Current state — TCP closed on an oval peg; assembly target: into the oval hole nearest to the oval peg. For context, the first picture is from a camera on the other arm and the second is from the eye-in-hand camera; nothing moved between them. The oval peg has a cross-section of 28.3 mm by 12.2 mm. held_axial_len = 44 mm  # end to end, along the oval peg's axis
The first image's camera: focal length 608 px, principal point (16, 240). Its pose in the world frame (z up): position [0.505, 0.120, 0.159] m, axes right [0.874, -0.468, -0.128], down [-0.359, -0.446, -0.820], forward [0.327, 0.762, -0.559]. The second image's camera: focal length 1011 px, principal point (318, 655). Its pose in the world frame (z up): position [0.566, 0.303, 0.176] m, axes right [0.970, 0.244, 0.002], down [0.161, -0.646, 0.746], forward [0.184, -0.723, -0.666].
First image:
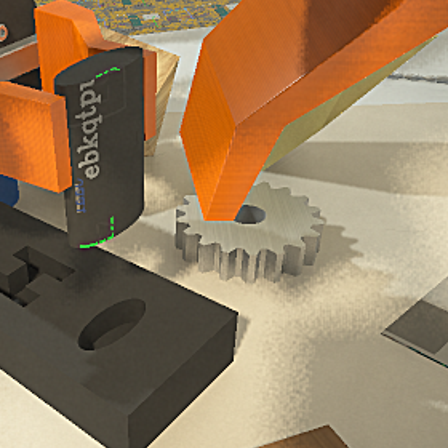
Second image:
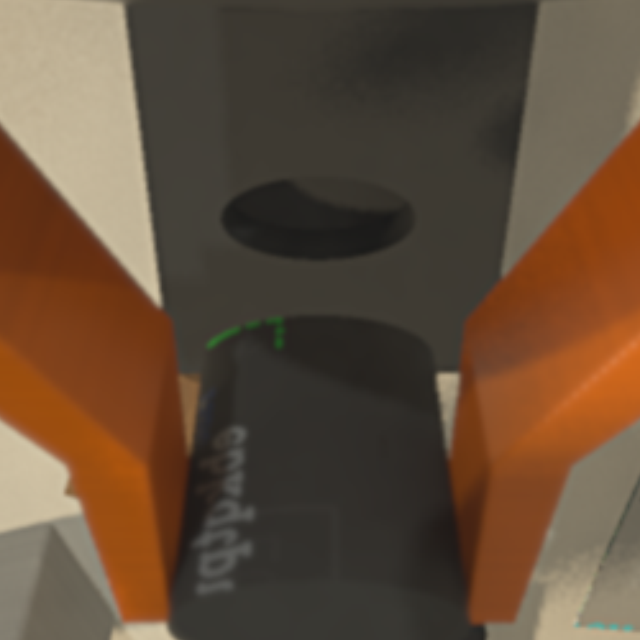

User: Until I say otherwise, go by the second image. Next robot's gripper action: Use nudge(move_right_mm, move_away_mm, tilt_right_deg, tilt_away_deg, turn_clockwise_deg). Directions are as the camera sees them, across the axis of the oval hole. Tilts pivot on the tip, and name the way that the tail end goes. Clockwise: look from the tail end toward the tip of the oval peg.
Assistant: nudge(0.0, 0.0, 0, 0, 0)
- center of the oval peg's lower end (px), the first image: (107, 222)
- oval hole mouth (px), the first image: (112, 323)
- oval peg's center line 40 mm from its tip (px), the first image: (100, 82)
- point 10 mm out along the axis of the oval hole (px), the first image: (111, 298)
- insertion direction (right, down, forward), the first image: [0.13, 0.82, 0.56]
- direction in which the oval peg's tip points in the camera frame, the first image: [0.13, 0.82, 0.56]
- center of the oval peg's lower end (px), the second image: (318, 360)
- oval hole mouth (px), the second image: (318, 219)
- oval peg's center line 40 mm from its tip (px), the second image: (318, 594)
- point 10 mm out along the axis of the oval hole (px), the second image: (318, 252)
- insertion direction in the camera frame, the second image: [0.00, -0.75, 0.67]
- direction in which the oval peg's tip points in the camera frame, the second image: [0.00, -0.75, 0.66]
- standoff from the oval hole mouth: 37.1 mm
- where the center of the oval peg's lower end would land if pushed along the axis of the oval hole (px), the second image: (318, 220)
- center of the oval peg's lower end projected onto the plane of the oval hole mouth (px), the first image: (112, 323)
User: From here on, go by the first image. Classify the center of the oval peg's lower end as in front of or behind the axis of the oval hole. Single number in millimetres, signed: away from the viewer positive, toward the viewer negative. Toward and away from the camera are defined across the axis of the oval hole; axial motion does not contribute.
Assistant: 0.0
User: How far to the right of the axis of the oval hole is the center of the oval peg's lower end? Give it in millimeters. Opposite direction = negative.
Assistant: 0.0
